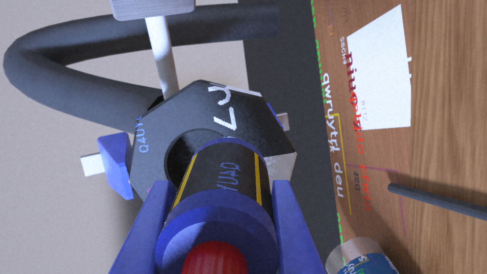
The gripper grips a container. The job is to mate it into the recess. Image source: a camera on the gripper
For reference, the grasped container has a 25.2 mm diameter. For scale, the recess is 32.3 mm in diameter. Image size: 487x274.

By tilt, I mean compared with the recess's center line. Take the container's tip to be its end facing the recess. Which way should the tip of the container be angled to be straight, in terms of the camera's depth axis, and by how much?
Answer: Away from the camera, 7°
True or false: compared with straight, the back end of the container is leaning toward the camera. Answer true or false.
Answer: false
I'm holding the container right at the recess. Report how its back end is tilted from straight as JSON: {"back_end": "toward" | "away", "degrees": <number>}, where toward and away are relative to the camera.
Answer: {"back_end": "away", "degrees": 7}
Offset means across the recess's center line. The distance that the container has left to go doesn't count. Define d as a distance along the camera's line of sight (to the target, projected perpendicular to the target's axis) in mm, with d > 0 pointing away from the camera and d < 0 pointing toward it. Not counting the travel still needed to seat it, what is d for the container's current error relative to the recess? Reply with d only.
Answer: -14
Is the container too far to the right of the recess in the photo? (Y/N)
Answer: Y
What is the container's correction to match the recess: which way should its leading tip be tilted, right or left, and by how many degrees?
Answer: Right, 2 degrees
